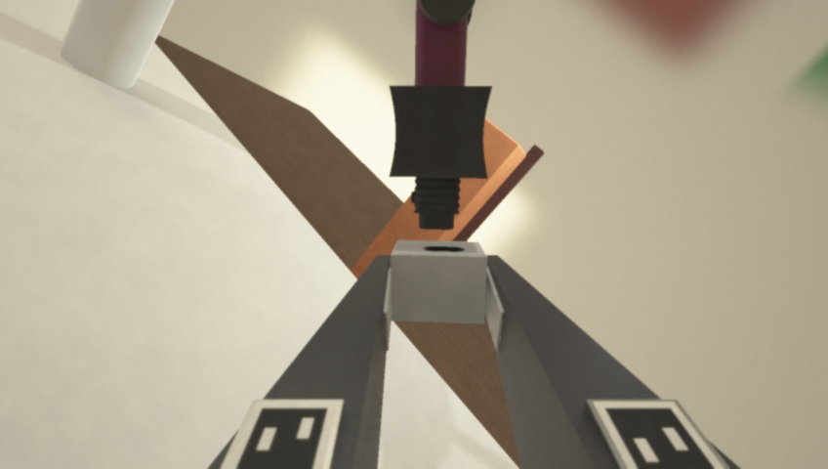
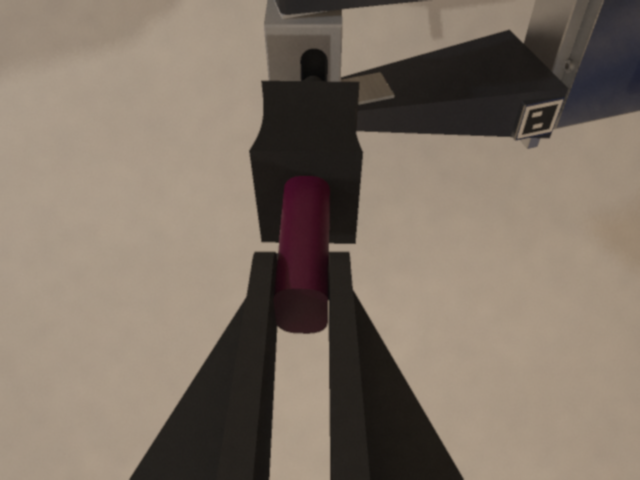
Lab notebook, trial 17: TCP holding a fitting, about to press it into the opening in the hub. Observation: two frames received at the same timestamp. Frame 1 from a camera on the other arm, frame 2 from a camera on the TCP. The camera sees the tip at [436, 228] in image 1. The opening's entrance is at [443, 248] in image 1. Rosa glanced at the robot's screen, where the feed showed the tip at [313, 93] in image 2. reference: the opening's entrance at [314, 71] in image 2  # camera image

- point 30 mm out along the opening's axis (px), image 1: [446, 170]
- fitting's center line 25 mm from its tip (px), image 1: [437, 162]
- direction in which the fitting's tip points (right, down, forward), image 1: [-0.01, 0.99, 0.17]
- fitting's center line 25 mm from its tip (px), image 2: [310, 142]
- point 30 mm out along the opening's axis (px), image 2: [313, 127]
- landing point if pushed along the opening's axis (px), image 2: [313, 79]
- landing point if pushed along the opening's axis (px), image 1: [435, 248]

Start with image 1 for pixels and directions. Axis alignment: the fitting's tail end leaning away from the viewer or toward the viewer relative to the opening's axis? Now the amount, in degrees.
1° away

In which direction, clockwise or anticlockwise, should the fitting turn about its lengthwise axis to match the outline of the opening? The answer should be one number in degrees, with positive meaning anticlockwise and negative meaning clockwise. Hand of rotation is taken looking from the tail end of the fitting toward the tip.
0

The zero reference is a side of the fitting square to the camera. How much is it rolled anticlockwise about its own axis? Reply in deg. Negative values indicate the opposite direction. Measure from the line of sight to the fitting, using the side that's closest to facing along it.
1

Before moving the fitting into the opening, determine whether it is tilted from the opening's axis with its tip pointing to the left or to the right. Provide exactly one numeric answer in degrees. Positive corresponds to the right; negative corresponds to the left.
0

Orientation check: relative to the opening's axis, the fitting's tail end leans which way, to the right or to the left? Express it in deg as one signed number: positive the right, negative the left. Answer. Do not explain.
0

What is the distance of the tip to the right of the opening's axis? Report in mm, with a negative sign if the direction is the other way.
-3.1

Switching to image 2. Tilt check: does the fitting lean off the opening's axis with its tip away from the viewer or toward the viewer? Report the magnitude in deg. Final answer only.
0°
